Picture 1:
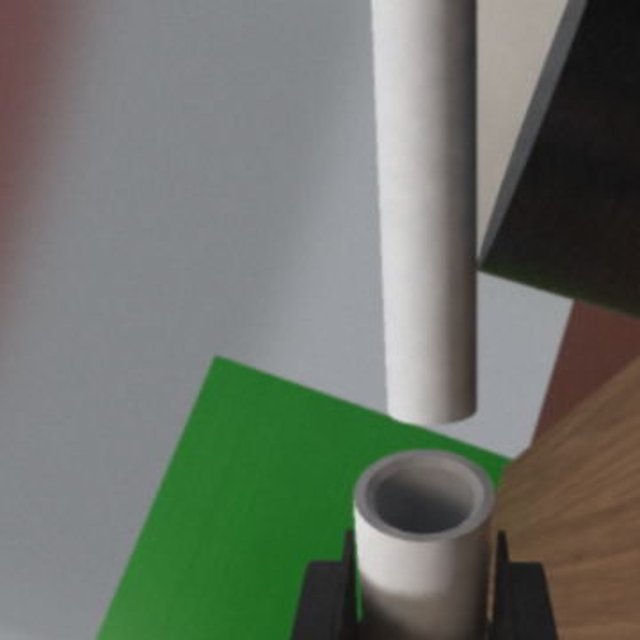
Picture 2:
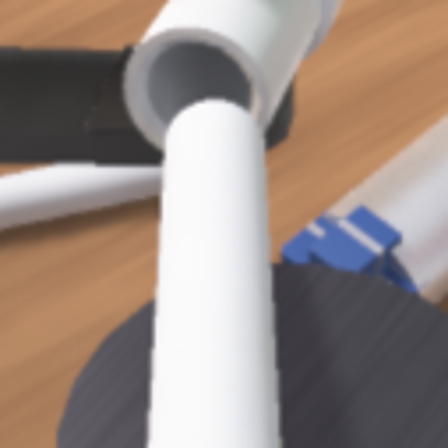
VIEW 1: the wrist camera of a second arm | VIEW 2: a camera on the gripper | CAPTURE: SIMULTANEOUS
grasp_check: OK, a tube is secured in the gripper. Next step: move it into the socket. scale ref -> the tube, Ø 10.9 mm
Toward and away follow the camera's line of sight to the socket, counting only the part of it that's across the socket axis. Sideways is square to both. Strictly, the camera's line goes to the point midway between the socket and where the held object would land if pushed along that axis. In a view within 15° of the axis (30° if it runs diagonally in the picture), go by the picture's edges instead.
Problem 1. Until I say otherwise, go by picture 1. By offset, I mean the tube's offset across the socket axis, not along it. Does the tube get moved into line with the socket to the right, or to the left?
left
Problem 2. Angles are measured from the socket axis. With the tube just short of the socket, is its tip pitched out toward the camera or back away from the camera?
Out toward the camera
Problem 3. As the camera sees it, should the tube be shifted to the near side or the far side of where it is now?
the near side
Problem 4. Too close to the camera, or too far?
Too far.
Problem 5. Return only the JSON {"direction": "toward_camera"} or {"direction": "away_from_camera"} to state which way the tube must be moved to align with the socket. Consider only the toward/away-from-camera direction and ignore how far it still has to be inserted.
{"direction": "toward_camera"}
